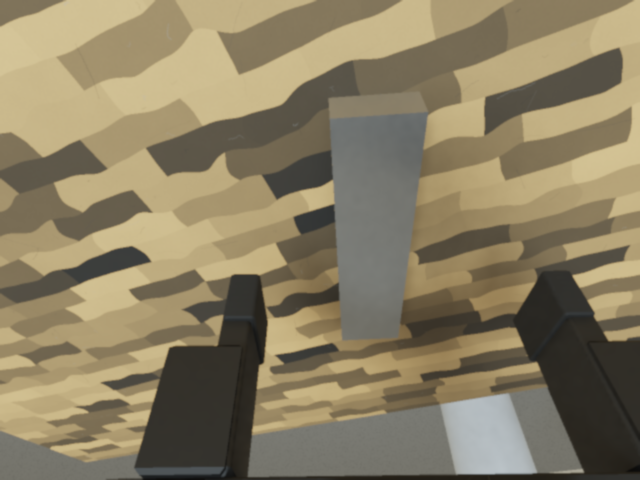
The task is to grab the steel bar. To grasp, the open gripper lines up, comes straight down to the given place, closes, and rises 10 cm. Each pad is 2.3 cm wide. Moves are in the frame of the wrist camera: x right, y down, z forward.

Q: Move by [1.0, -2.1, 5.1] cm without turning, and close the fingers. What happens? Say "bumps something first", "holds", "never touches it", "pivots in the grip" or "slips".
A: holds
